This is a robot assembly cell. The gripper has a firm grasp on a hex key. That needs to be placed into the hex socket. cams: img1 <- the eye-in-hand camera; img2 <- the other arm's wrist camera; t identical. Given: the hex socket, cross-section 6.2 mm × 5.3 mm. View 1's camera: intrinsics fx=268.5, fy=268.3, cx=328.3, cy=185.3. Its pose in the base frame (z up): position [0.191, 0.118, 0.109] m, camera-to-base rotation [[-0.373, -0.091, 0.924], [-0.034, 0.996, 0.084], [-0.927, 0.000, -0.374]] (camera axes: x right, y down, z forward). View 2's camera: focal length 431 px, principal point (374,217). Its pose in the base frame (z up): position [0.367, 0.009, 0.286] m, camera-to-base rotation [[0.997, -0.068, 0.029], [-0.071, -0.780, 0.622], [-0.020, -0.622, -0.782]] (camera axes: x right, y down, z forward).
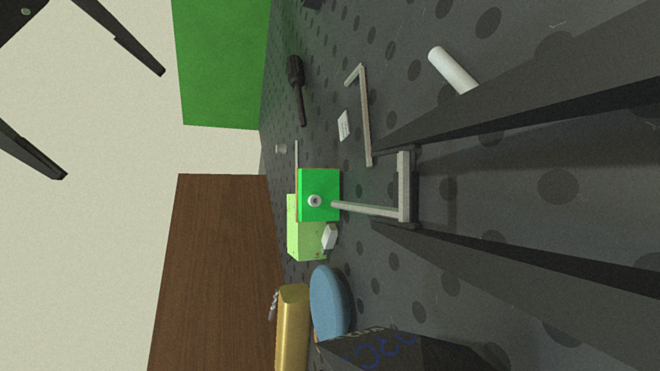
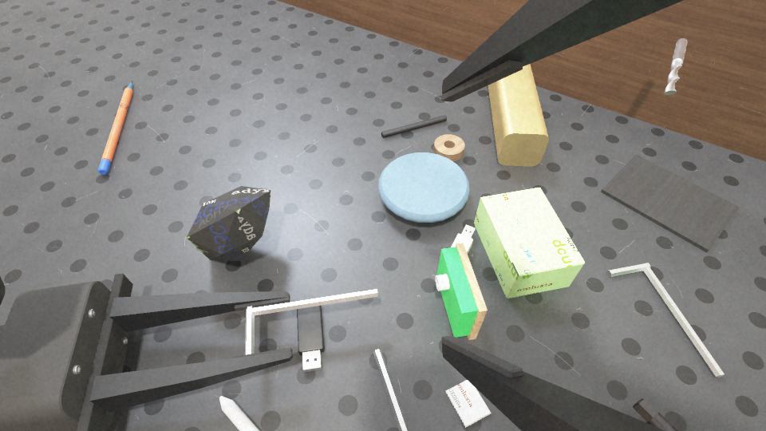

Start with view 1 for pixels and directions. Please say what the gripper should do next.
It's lined up and straight, so slide it straight in.
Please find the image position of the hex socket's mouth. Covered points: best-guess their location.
(315,200)
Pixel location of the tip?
(333,203)
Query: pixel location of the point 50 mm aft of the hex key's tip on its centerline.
(367,209)
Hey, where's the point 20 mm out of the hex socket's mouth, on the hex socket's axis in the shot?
(323,202)
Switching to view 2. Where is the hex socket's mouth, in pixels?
(437,283)
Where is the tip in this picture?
(377,292)
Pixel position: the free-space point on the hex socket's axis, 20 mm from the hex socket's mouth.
(408,287)
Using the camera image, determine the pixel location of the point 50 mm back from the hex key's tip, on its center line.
(302,304)
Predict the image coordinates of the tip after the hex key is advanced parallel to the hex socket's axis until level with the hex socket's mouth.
(437,283)
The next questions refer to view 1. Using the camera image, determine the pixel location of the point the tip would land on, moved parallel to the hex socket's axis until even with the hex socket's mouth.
(315,200)
